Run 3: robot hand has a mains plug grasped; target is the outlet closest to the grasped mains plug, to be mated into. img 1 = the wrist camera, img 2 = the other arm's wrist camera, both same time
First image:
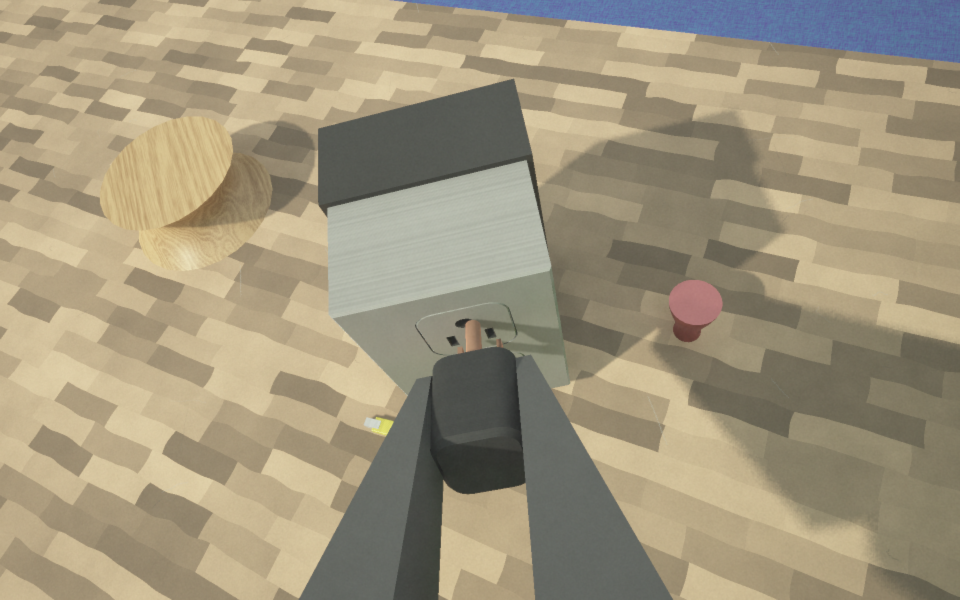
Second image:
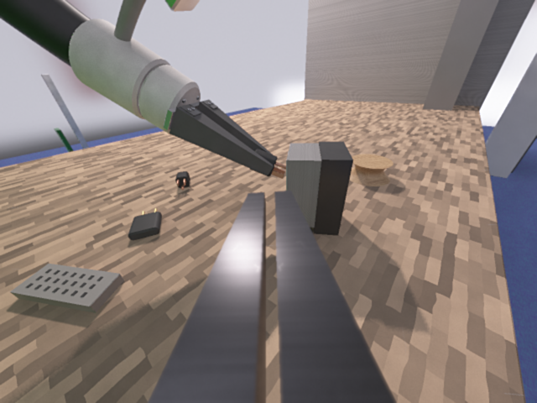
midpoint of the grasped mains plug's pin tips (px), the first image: (477, 337)
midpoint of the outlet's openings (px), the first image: (468, 330)
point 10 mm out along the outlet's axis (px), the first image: (472, 359)
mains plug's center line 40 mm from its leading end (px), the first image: (483, 442)
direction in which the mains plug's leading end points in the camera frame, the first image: [-0.04, -0.64, 0.76]
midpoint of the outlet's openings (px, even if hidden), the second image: (288, 171)
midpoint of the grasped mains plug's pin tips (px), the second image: (285, 171)
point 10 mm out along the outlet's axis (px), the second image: (280, 170)
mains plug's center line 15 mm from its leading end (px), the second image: (275, 167)
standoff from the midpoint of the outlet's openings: 3.0 mm
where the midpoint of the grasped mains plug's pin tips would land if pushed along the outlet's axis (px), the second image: (287, 171)
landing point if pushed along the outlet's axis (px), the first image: (476, 329)

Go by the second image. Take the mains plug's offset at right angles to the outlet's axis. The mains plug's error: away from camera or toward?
Toward the camera.

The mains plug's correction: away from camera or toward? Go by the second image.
Away from the camera.

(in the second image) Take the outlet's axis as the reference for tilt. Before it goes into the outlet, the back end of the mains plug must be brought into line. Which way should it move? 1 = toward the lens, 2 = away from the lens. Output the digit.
2
